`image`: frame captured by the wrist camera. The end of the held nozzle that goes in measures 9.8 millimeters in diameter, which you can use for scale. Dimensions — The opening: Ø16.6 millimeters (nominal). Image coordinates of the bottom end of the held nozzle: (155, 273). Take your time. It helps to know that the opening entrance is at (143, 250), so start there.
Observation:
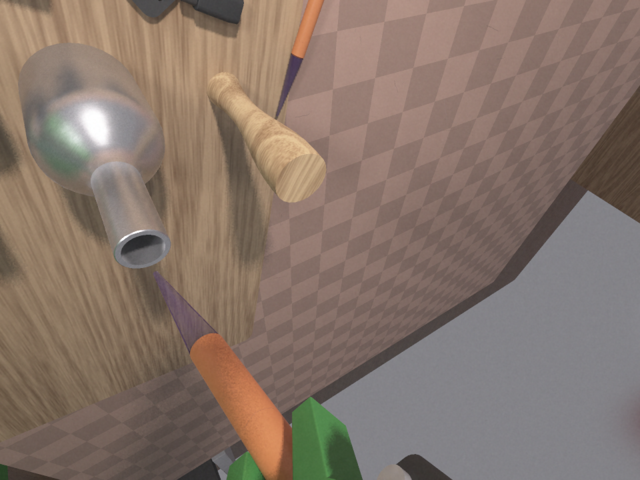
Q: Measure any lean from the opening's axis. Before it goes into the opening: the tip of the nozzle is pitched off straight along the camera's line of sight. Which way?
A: Away from the lens
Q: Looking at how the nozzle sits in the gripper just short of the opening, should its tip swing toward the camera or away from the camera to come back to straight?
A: Its tip should swing 18° toward the camera.
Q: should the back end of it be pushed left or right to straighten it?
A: left
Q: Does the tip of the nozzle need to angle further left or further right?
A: Further right
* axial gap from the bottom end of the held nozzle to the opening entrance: 0.0135 m
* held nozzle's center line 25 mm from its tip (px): (178, 306)
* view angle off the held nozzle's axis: 33 degrees
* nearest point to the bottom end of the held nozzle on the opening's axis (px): (153, 274)
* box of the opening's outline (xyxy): [120, 234, 165, 264]
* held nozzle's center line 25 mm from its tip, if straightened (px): (176, 324)
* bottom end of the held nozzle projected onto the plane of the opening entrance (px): (146, 249)
